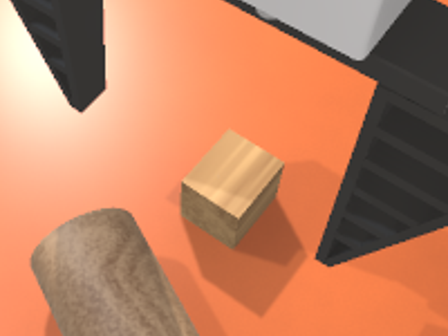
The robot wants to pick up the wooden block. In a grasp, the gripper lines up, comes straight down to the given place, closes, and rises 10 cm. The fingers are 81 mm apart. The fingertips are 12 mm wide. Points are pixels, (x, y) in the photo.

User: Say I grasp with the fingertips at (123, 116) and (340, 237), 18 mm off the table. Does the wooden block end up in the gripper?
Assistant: Yes.
